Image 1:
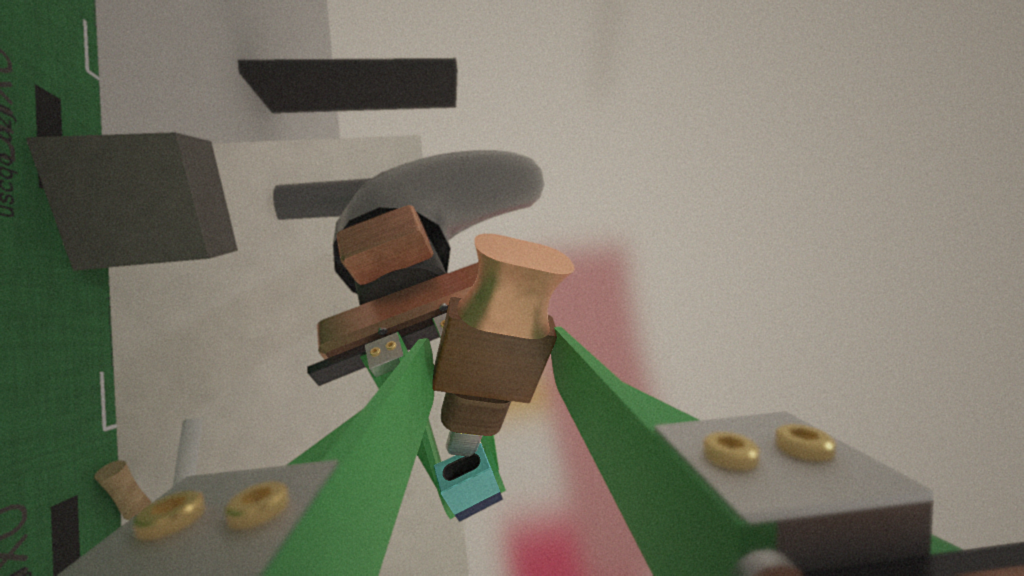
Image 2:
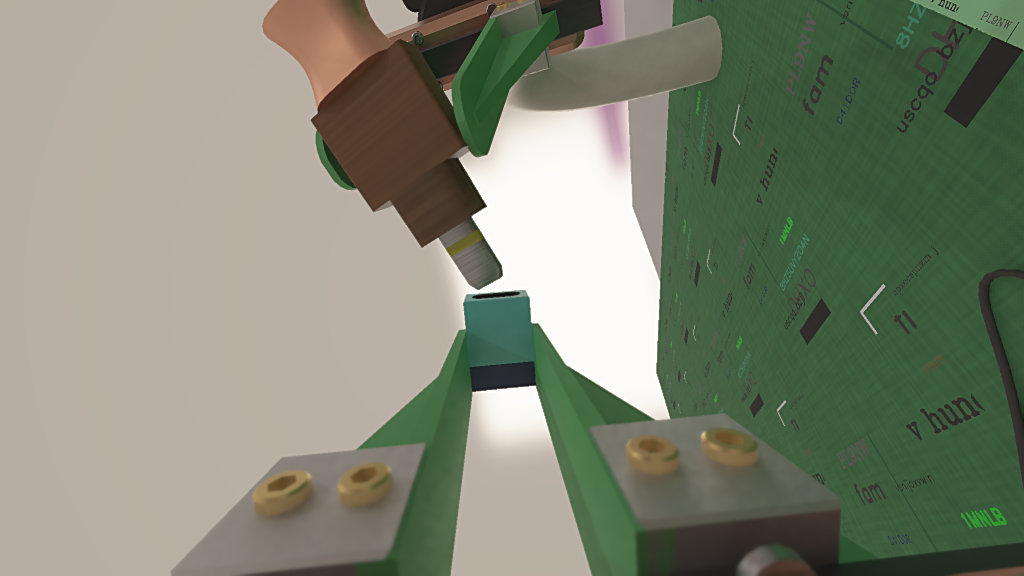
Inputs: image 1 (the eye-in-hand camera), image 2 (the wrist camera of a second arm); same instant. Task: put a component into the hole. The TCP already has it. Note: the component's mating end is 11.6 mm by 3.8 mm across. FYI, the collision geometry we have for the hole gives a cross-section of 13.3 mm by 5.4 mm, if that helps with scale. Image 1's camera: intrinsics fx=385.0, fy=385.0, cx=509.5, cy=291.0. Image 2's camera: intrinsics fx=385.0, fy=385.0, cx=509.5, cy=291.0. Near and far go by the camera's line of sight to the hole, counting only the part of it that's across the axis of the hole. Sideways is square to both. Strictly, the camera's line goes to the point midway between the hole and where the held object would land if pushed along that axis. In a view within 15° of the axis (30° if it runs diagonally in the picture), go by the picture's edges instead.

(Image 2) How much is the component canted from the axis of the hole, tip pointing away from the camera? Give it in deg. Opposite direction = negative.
0.9
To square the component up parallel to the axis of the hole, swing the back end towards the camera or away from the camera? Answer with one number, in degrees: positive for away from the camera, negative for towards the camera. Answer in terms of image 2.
0.9
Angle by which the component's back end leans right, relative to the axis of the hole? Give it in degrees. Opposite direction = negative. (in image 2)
-27.2
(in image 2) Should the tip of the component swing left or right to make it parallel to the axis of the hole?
left
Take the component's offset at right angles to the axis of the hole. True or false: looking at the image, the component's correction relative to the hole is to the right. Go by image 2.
True
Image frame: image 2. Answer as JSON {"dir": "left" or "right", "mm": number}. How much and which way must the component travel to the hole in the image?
{"dir": "right", "mm": 1}
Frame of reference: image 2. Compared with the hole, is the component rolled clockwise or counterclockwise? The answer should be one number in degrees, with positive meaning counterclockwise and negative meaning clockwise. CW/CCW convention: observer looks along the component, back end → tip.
-18.0
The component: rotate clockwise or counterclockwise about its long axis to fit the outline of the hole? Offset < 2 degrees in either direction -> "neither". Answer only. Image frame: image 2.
counterclockwise
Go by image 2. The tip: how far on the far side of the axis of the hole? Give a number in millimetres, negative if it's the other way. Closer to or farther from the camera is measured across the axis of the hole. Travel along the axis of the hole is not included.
-3
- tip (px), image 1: (459, 452)
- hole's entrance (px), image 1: (461, 466)
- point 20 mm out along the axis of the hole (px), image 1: (447, 438)
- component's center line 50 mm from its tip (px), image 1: (495, 343)
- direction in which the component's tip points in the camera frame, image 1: [-0.27, 0.84, 0.46]
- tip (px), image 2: (490, 283)
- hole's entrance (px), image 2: (496, 295)
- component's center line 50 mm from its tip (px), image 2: (387, 121)
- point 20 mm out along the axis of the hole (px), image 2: (490, 226)
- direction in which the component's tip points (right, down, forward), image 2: [0.52, 0.83, 0.21]
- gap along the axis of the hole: 4 mm
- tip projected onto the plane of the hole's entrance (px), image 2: (491, 297)
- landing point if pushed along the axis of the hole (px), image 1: (462, 457)
